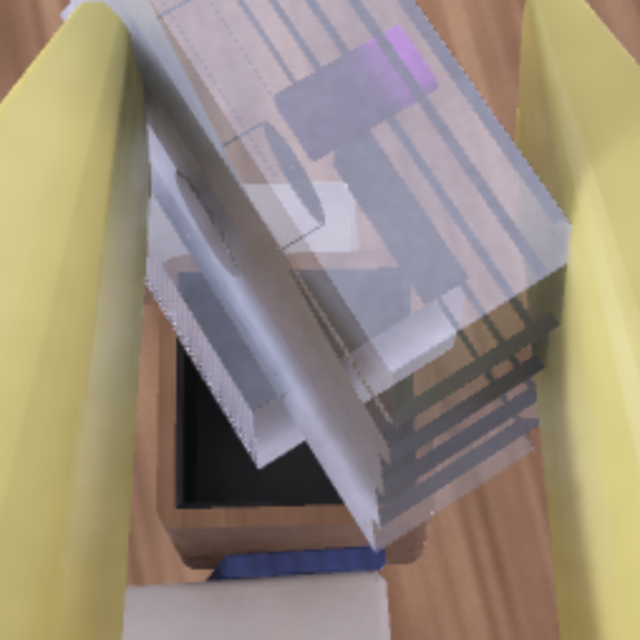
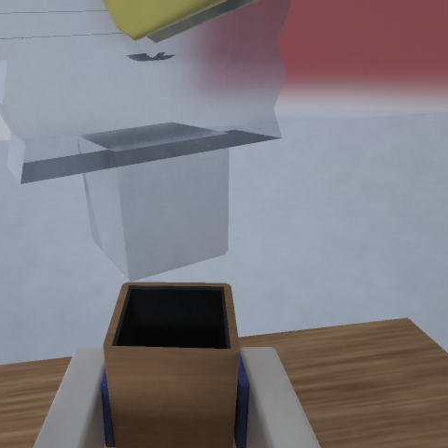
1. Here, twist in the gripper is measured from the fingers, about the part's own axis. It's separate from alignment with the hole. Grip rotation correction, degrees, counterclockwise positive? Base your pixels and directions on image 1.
-31°
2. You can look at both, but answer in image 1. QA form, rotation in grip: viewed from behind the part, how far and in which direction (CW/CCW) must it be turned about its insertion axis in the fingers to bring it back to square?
31° CW
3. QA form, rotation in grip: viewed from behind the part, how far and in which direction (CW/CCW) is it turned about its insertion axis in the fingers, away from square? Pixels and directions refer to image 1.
31° CCW
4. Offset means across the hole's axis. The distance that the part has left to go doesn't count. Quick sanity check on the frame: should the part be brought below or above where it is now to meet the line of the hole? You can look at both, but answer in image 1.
Below
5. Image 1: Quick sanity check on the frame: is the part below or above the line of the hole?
Above
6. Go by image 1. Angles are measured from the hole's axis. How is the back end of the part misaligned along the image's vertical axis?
Tilted up
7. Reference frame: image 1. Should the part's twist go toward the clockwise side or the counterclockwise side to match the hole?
clockwise
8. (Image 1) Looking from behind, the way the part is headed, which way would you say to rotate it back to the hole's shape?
Clockwise.
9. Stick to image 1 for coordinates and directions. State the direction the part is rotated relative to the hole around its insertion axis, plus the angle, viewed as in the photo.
counterclockwise, 31°
